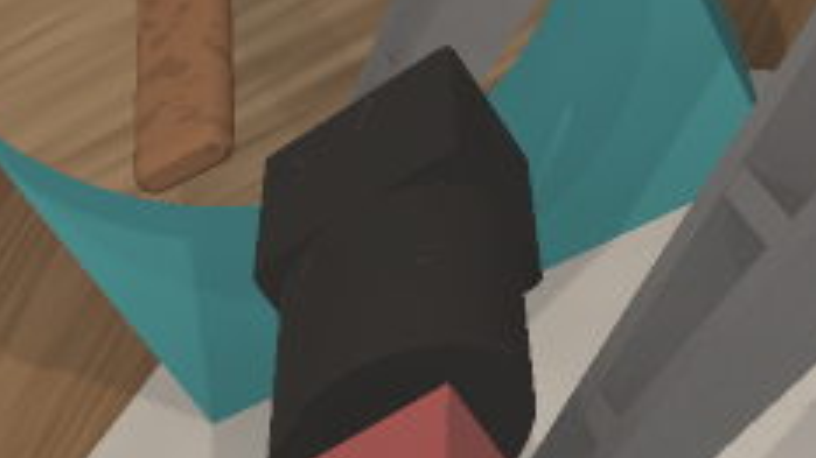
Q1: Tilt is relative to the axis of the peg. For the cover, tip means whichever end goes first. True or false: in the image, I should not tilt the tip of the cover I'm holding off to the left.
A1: False
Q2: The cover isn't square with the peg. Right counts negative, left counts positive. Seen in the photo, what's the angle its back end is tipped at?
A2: 3°
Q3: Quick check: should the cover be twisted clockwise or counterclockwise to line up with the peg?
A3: clockwise
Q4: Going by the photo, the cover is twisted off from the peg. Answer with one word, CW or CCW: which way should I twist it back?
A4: CW
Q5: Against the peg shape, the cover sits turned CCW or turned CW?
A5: CCW
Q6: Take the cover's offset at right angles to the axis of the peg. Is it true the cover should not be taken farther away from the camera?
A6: No
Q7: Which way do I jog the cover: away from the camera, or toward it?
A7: away
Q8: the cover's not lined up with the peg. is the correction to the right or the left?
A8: to the left
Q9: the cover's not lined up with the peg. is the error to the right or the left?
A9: to the right
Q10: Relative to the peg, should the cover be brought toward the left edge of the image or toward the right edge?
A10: It should be brought toward the left edge.
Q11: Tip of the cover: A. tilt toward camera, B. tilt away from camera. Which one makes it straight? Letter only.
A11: A
